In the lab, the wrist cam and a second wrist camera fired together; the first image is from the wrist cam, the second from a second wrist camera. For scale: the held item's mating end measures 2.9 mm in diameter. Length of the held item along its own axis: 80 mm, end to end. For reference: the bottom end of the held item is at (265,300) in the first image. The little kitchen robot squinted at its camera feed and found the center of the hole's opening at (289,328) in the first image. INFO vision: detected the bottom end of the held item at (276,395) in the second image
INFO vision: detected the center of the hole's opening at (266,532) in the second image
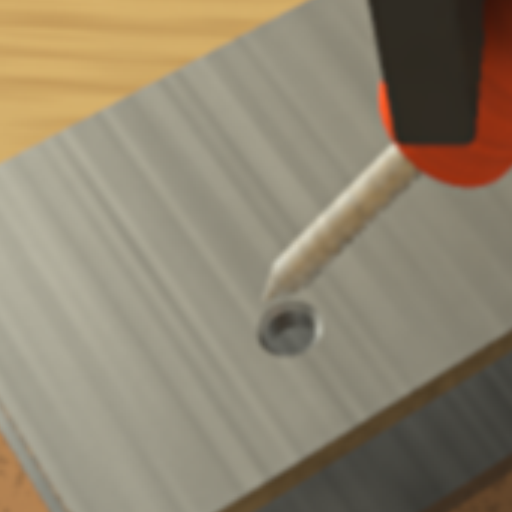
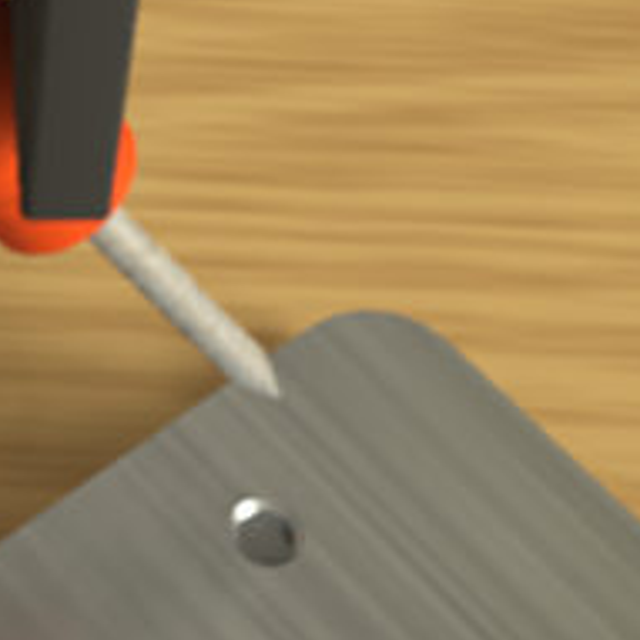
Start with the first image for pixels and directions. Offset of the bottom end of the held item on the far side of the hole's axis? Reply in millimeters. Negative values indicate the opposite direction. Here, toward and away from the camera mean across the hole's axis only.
-4.2
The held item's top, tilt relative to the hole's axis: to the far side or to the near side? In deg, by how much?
near side, 14°
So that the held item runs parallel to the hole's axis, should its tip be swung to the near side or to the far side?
near side
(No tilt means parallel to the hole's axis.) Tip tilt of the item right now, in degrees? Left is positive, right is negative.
+31°
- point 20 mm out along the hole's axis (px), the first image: (253,187)
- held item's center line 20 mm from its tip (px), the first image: (386,179)
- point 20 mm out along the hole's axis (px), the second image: (303,384)
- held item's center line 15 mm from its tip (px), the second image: (171,290)
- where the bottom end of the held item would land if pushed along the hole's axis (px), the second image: (257,478)
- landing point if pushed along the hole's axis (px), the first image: (285,376)
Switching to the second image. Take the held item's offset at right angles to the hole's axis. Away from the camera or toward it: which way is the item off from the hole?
away
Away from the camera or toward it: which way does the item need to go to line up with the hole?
toward
